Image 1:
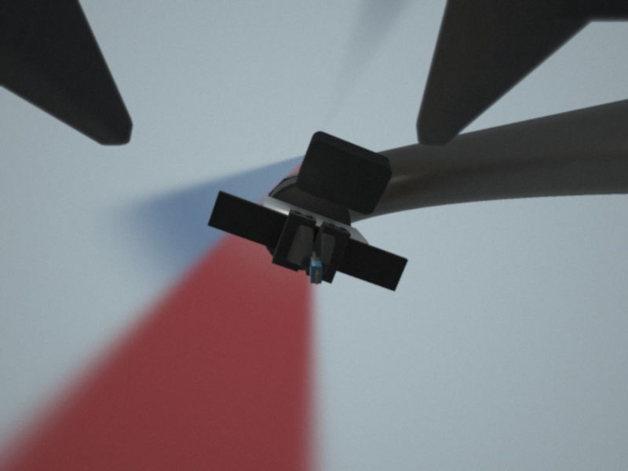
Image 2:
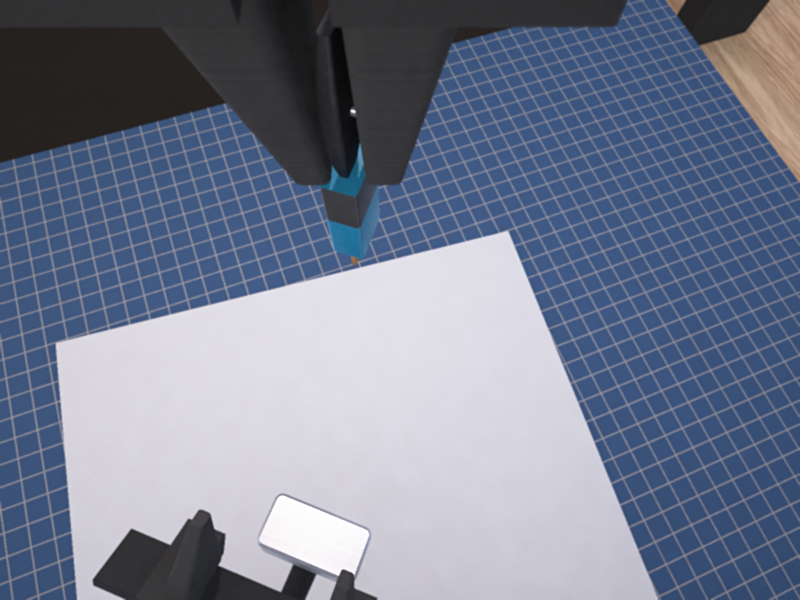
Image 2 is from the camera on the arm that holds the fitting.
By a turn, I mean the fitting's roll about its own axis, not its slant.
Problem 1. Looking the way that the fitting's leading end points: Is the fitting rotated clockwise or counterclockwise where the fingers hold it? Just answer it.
clockwise
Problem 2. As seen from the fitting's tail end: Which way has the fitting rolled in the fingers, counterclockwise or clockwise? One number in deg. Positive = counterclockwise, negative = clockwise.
-18
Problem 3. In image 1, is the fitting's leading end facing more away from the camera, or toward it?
toward
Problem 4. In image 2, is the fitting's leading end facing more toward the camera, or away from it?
away
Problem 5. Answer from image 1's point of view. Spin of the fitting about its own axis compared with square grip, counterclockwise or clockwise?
counterclockwise
